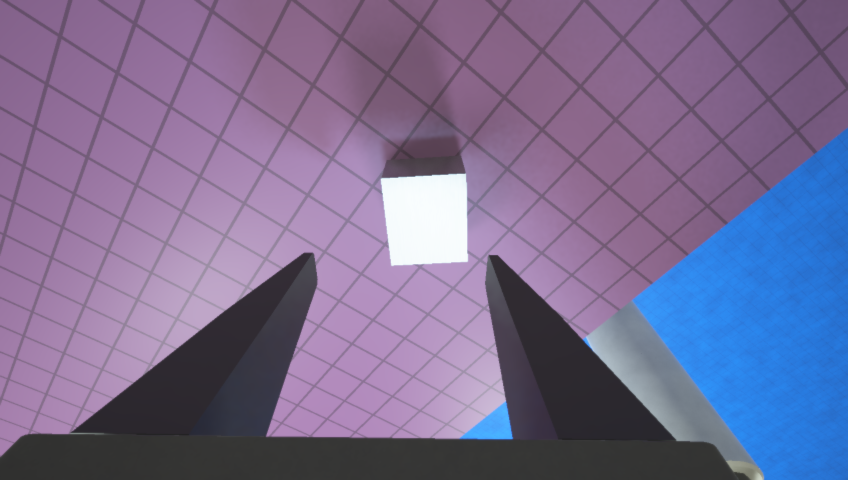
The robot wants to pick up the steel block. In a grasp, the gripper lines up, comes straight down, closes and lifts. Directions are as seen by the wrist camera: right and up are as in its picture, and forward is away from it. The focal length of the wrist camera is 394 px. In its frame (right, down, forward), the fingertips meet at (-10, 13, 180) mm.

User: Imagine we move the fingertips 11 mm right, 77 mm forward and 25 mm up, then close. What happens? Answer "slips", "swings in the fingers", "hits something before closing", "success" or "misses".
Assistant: success

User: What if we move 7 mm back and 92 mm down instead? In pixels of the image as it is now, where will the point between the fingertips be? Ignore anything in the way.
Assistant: (400, 478)

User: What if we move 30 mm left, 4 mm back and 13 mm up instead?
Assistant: (334, 239)

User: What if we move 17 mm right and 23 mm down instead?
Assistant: (437, 319)
